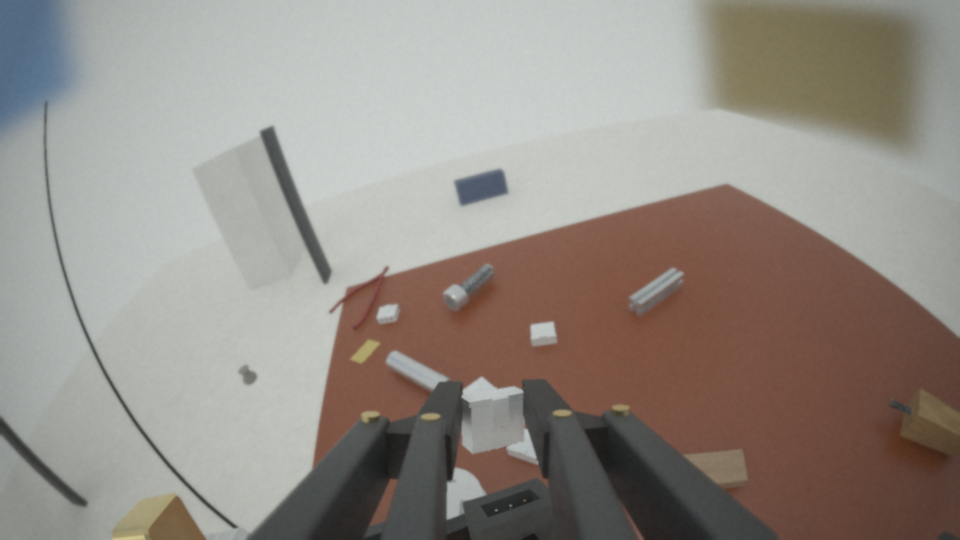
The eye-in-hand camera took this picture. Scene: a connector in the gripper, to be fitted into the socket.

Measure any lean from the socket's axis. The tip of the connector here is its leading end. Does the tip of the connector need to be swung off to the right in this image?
Yes.
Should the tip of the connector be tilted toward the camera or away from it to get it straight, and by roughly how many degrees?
Away from the camera, 2°
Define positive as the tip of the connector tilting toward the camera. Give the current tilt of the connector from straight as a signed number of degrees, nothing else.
2
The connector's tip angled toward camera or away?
toward
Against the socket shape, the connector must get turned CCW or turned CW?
CW
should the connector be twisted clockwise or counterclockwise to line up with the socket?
clockwise
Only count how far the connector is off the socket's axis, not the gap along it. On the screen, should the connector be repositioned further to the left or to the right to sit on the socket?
It should be repositioned further to the right.
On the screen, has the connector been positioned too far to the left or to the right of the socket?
It has been positioned too far to the left.
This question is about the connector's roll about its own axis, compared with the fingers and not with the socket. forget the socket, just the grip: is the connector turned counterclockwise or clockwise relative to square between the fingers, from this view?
counterclockwise
